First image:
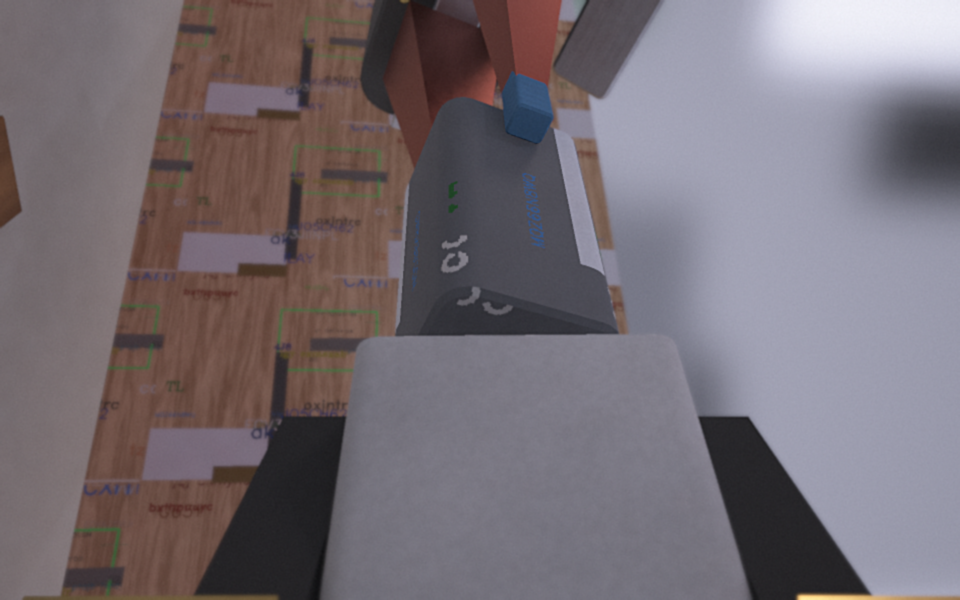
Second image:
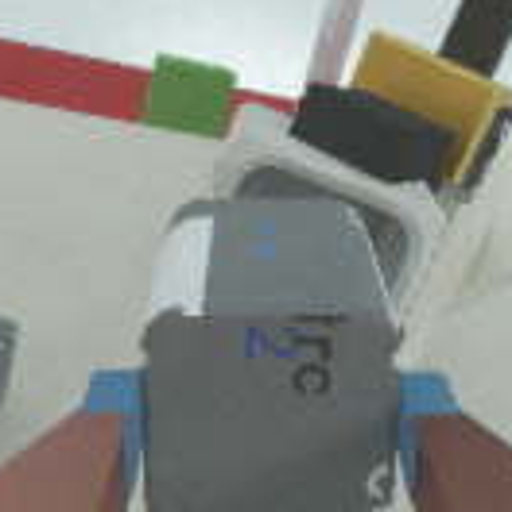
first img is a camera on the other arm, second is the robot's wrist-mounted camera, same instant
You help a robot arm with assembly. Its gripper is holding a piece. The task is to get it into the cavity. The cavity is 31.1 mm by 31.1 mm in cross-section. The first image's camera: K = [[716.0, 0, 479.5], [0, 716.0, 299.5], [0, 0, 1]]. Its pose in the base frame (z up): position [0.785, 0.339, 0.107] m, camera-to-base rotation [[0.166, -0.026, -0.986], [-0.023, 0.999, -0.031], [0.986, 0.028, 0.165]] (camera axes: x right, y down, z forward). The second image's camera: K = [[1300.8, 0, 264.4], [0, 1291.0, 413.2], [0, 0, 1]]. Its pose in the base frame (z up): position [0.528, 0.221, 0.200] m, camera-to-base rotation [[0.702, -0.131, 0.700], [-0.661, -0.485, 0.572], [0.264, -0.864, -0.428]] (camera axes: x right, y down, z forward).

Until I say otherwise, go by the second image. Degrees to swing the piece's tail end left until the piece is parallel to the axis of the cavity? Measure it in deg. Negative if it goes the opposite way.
1
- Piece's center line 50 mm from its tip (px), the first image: (489, 188)
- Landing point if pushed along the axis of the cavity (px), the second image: (267, 266)
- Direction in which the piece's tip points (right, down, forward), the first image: [0.03, 0.70, -0.72]
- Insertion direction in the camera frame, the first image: [0.02, 0.68, -0.73]

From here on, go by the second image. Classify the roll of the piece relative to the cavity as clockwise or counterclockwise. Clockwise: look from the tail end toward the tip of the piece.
Counterclockwise
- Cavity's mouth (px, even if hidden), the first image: (511, 431)

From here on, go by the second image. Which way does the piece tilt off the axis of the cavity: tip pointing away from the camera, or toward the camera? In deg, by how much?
Toward, 1°

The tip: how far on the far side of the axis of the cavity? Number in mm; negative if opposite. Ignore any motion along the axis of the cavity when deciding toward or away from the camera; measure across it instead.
-2

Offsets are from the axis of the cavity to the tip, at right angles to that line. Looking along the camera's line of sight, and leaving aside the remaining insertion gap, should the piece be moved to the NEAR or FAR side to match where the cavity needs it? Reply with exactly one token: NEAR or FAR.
FAR
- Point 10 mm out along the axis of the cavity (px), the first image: (507, 375)
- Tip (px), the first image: (502, 373)
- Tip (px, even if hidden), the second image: (266, 291)

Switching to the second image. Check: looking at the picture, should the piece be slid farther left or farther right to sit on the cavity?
Farther right

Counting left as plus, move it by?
-5 mm
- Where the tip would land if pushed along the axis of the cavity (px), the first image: (507, 456)
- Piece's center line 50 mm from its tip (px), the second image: (269, 411)
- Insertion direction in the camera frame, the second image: [0.01, -0.36, 0.93]
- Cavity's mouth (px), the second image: (299, 277)

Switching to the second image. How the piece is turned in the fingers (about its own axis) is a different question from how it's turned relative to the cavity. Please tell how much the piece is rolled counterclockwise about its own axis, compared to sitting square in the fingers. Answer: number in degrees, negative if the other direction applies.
0
